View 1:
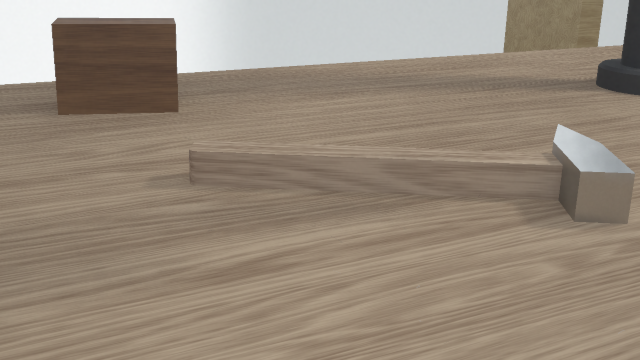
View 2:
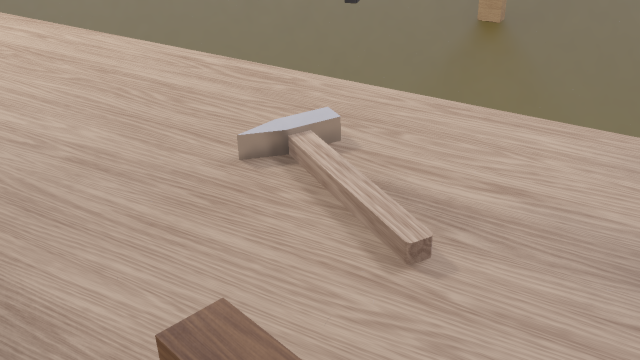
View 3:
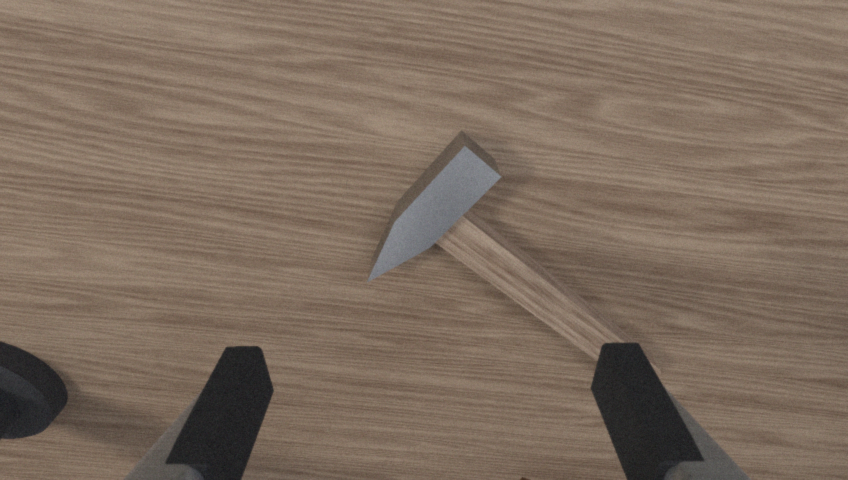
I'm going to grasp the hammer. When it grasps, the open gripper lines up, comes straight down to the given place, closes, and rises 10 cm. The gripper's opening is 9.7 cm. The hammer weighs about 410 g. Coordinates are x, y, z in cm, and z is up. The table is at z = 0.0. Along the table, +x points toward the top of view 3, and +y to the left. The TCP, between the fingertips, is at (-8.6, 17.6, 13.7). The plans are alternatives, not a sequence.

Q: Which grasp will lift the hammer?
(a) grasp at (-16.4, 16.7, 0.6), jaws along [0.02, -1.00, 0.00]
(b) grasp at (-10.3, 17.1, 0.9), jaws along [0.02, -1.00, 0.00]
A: (b)
